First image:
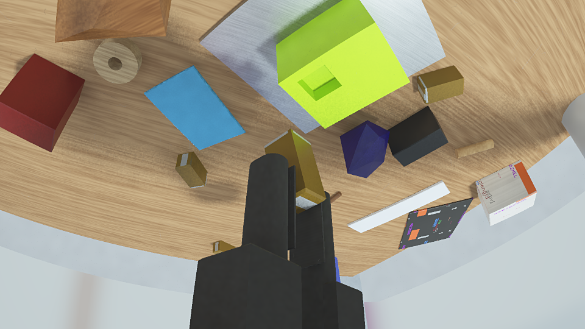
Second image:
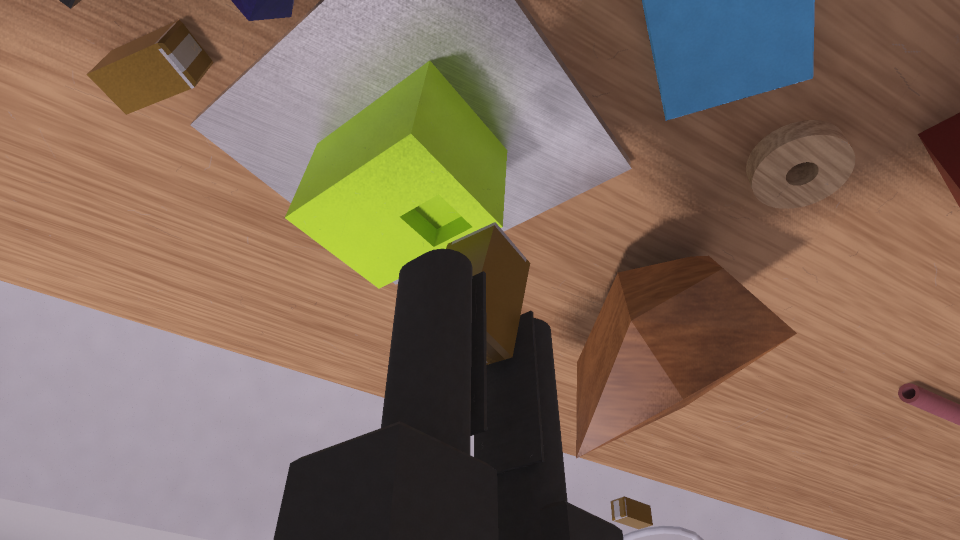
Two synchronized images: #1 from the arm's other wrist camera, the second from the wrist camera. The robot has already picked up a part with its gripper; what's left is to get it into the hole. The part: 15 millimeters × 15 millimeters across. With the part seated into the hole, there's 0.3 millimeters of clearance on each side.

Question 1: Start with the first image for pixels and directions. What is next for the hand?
Tilt the part's tail end 7 degrees left and 4 degrees closer to the camera, pivoting on its leading end. Move the part 19.0 mm right and 11.8 mm closer to the camera. Then slide it straight in.
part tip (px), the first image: x=287, y=142
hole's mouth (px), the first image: x=320, y=83
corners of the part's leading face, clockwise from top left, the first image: x=266, y=144, x=289, y=129, x=306, y=141, x=284, y=155
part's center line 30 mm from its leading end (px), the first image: x=301, y=201
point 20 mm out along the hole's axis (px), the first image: x=326, y=111
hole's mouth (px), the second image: x=436, y=222
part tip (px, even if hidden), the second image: x=489, y=250
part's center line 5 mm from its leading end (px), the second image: x=485, y=264
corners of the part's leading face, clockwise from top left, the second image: x=453, y=242, x=495, y=223, x=525, y=259, x=484, y=275
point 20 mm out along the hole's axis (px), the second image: x=427, y=272
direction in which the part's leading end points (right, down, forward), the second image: [0.19, -0.70, 0.69]
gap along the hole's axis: 24.1 mm
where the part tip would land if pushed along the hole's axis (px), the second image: x=494, y=188
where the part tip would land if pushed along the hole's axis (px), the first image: x=284, y=107
